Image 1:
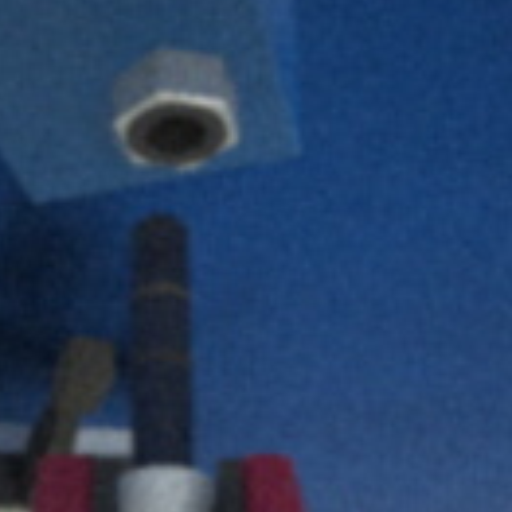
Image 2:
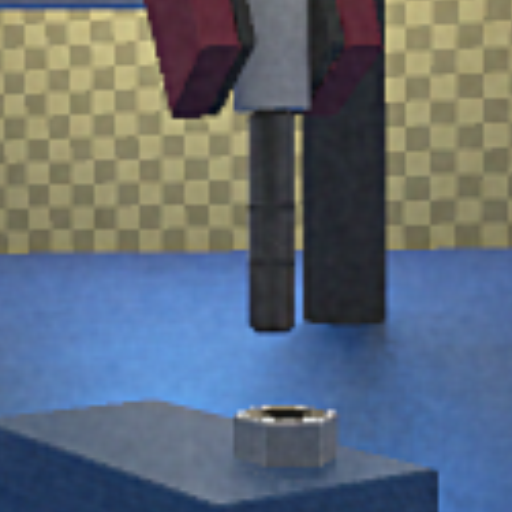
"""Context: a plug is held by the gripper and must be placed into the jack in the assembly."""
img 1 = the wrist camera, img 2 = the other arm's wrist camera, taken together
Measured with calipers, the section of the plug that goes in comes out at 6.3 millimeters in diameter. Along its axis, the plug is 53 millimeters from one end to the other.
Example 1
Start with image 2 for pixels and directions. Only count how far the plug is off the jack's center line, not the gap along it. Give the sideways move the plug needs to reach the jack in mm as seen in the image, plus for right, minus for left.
+1.8 mm
